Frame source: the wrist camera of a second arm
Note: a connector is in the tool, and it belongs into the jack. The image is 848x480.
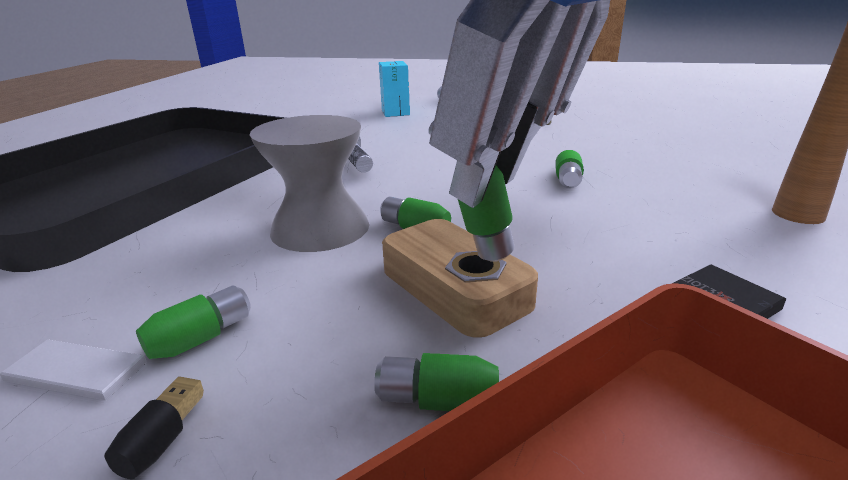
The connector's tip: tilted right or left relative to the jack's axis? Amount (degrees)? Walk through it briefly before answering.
Tip at (497, 253)
20 mm back along its center line: (485, 207)
If it were straight, that would be at (499, 203)
The difference has a component of 14.1 px left
At about 2.9 px/mm, that's 14.1 / 2.9 = 4.9 mm
Its upper end leans asin(4.9 / 20) = 14° that way, so its tip points right
Final answer: right, 14 deg
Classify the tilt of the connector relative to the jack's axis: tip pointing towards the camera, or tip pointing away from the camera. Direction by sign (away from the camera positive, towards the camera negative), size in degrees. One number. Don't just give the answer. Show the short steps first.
Tip at (497, 253)
20 mm back along its center line: (485, 207)
If it were straight, that would be at (499, 203)
The difference has a component of 2.0 px towards the camera
At about 1.19 px/mm, that's 2.0 / 1.19 = 1.7 mm
Its upper end leans asin(1.7 / 20) = 5° that way, so its tip points away from the camera
Final answer: 5
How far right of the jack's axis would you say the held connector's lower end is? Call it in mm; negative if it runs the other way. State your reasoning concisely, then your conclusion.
Tip at (497, 253), jack at (476, 264)
Gap along the axis ≈ 11.7 mm
Pushed straight in, it lands at (495, 280)
Its miss has a component of 20.4 px right
Scale that way ≈ 2.59 px/mm
Offset = 20.4 / 2.59 = 7.9 mm
Final answer: 7.9
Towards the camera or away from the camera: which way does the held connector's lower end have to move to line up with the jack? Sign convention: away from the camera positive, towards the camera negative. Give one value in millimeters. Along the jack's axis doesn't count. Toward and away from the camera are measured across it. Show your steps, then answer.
Tip at (497, 253), jack at (476, 264)
Gap along the axis ≈ 11.7 mm
Pushed straight in, it lands at (495, 280)
Its miss has a component of 15.5 px towards the camera
Scale that way ≈ 1.36 px/mm
Offset = 15.5 / 1.36 = 11.4 mm
Final answer: 11.4
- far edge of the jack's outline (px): (476, 255)
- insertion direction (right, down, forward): [0.02, 0.88, 0.47]
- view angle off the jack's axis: 59 deg
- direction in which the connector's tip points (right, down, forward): [0.27, 0.82, 0.50]
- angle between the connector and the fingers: 31 deg
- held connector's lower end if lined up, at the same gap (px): (476, 238)
